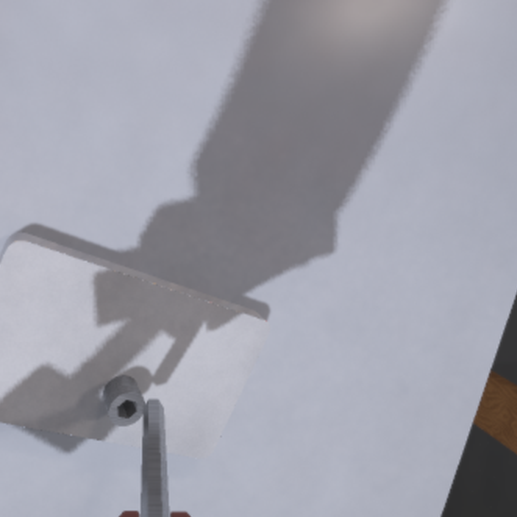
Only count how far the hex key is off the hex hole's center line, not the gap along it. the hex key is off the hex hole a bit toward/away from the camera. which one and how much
away, 4.0 mm
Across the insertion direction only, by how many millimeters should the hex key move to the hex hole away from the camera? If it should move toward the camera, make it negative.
-4.0 mm
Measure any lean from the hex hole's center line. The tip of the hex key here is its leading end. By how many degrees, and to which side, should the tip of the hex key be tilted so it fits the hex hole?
14° to the left
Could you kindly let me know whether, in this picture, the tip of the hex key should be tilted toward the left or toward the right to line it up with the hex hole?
The tip should be tilted toward the left.
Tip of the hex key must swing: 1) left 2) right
1
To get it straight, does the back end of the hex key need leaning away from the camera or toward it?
Away from the camera
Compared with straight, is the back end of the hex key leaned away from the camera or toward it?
Toward the camera
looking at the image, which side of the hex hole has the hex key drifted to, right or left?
right
